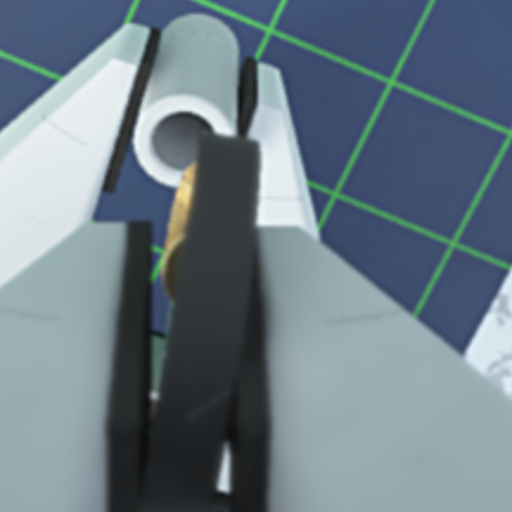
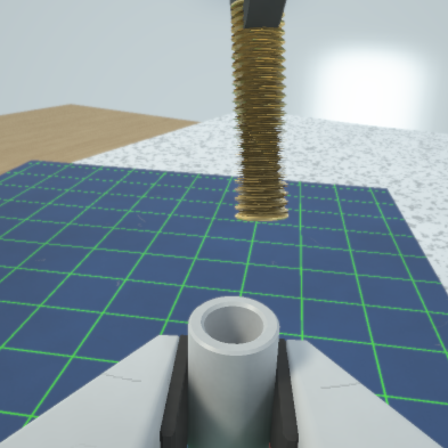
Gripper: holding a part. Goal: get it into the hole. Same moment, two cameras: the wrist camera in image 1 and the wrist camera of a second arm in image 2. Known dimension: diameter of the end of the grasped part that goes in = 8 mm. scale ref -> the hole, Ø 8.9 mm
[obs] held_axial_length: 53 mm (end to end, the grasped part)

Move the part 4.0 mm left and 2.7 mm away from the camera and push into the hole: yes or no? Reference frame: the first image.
No. Tilt the part's rear end 18° away from the camera, pivoting on its leading end. Then make that move, and push it straight in.
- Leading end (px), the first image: (211, 191)
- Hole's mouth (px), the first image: (184, 143)
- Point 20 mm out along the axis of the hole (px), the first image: (172, 228)
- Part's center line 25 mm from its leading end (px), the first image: (207, 254)
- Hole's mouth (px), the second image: (234, 321)
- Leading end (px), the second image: (261, 217)
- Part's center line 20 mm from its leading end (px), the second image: (258, 79)
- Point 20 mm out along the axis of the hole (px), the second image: (239, 197)
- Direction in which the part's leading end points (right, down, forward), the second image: [0.02, 1.00, 0.03]
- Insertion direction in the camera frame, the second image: [-0.04, 0.94, 0.33]
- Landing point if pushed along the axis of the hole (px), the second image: (256, 308)
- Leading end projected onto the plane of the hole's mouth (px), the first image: (216, 128)
